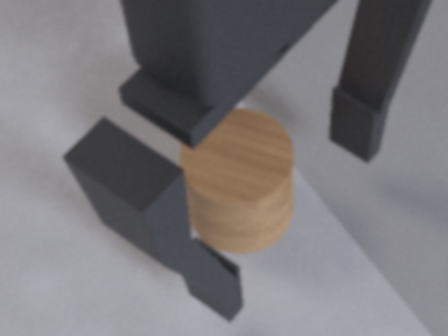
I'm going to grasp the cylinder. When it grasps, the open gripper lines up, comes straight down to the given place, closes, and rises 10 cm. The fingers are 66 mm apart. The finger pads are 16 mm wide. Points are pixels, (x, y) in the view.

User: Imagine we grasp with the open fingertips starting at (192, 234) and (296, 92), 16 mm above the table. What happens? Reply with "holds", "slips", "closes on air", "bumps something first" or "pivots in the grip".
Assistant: holds
